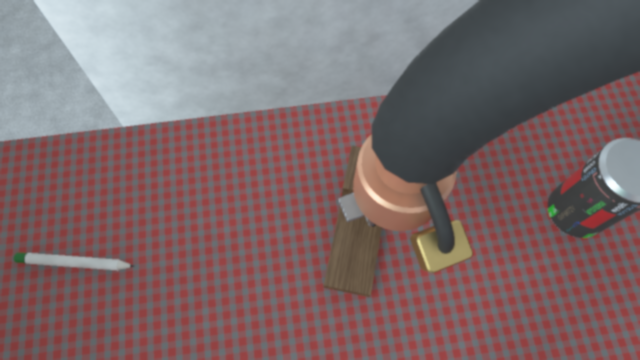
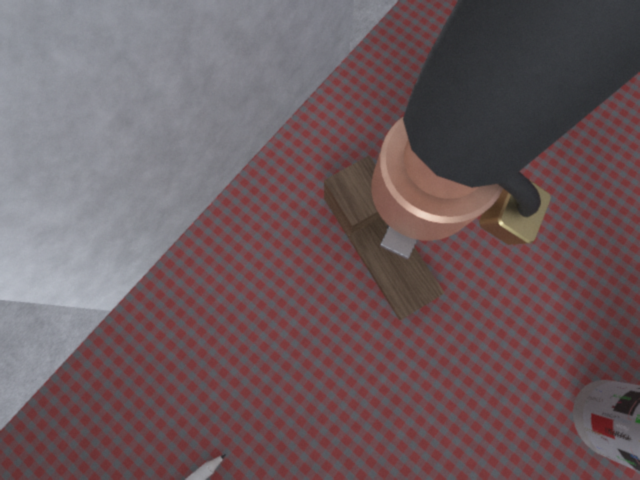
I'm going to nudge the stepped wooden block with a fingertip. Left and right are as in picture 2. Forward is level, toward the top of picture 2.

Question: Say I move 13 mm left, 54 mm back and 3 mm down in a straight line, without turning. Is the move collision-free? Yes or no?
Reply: Yes
